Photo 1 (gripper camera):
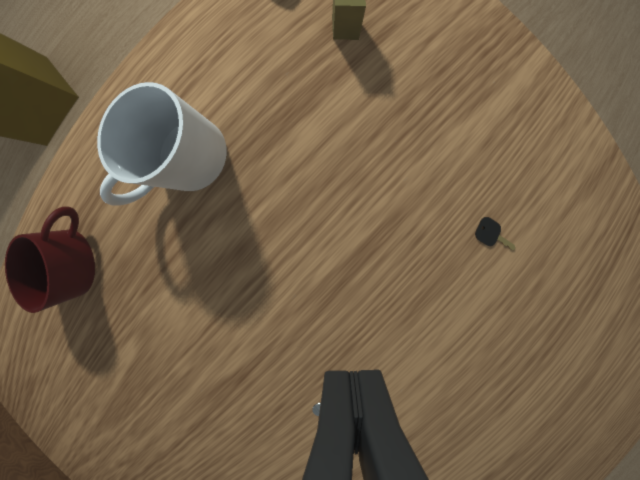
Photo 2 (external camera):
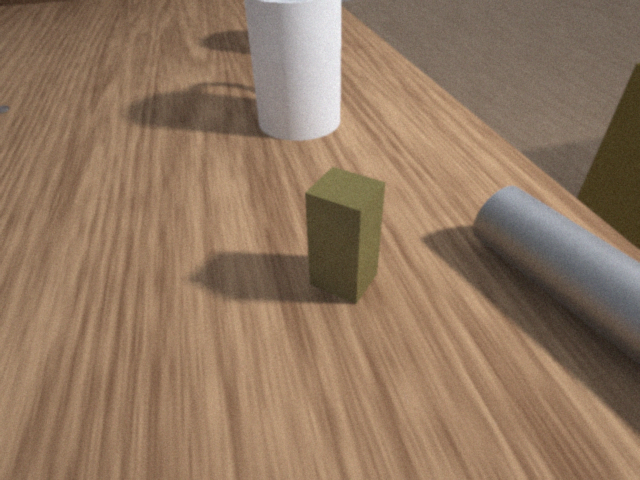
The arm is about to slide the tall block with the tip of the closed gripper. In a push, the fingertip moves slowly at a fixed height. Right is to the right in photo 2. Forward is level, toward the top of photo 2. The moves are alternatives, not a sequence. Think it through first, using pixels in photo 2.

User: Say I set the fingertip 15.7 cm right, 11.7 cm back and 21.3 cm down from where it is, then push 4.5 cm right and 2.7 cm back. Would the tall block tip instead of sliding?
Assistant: Center of mass: [344, 237]
Path: [261, 239] to [334, 269]
The push is 0.5 cm up, and the edge of the base is 1.5 cm past the center of mass.
Tipping takes table friction over about 3.0, and most tables have less.
Answer: No.

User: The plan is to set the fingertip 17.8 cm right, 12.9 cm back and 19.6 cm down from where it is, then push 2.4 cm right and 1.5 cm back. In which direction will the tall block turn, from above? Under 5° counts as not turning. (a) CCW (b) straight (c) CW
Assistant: Center of mass: [344, 237]
Path: [292, 231] to [335, 247]
The line of the push goes through the center of mass.
That leaves almost no lever to turn it.
Answer: b
